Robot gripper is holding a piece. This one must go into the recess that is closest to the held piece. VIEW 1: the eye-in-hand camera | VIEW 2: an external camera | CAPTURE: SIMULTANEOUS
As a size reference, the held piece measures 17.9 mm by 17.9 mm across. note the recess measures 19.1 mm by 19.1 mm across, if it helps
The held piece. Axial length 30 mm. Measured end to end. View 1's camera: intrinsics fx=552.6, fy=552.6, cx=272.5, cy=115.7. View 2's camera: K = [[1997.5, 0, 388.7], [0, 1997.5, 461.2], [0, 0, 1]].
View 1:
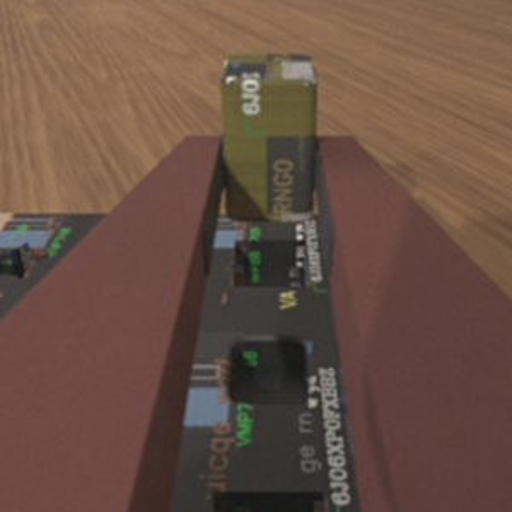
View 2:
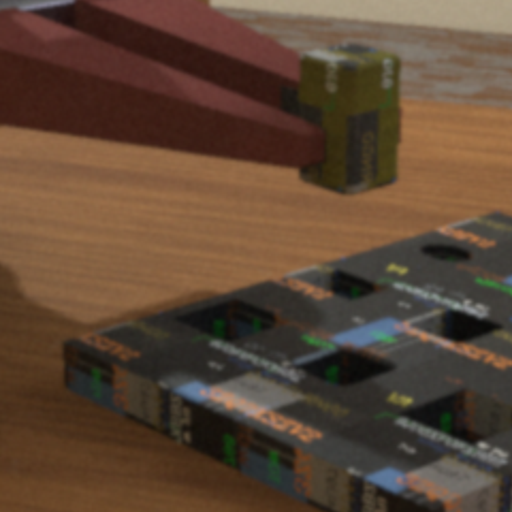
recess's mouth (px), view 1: (269, 367)
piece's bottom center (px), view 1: (269, 201)
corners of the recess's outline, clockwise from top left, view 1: (232, 337), (306, 337), (310, 400), (226, 400)
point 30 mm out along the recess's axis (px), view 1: (268, 265)
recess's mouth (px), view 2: (343, 365)
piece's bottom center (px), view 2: (347, 181)
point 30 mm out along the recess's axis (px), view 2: (345, 247)
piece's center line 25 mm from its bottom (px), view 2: (349, 75)
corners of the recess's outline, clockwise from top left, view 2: (288, 363), (344, 344), (399, 366), (342, 386)
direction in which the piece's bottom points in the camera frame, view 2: [-0.03, 0.91, 0.42]
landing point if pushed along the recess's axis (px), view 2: (344, 365)
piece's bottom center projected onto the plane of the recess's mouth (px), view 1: (269, 365)
